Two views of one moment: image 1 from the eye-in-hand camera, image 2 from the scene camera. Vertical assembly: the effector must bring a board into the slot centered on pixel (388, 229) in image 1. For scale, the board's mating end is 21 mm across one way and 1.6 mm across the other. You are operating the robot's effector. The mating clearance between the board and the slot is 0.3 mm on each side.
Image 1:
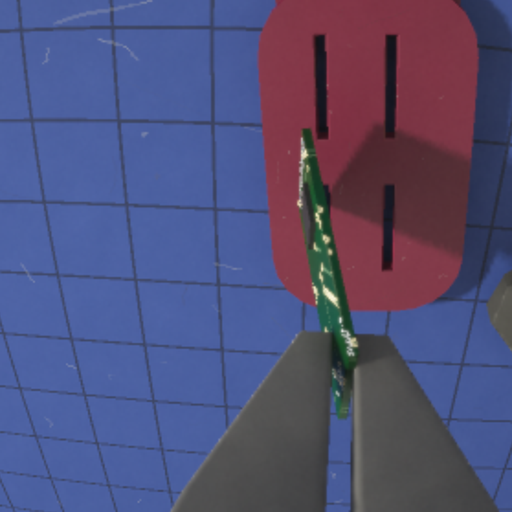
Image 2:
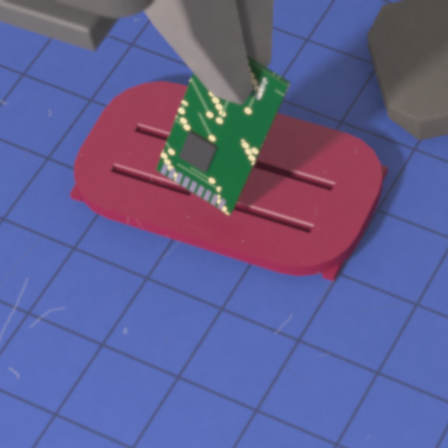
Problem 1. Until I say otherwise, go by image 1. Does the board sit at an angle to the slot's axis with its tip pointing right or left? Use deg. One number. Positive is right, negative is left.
-11
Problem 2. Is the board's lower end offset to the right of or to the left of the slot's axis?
left
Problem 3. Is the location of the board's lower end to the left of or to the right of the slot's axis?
left
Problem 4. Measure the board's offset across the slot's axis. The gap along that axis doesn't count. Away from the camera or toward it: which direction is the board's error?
Toward the camera.
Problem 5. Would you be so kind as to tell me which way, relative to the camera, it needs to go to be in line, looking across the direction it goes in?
Away from the camera
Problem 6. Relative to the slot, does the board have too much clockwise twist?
Yes.
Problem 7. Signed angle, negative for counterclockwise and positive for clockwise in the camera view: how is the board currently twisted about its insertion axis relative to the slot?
4°
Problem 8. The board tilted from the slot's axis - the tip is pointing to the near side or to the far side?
near side
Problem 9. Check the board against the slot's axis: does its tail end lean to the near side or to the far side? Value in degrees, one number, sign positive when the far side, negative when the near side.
+18
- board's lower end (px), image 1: (304, 168)
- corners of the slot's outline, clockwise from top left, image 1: (384, 185), (394, 185), (392, 271), (382, 271)
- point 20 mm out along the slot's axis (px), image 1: (392, 283)
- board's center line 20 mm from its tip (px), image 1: (319, 247)
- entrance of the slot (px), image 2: (292, 174)
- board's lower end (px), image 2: (194, 191)
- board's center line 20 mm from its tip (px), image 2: (215, 139)
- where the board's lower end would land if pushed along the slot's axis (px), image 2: (197, 206)
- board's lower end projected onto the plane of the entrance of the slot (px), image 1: (306, 154)
